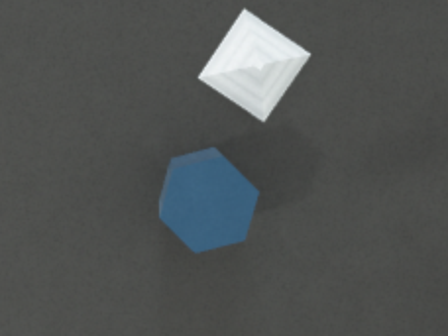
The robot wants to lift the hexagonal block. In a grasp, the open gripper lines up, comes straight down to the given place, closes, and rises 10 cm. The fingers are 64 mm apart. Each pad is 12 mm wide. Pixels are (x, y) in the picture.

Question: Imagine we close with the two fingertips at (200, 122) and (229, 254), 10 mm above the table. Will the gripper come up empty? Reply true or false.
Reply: false
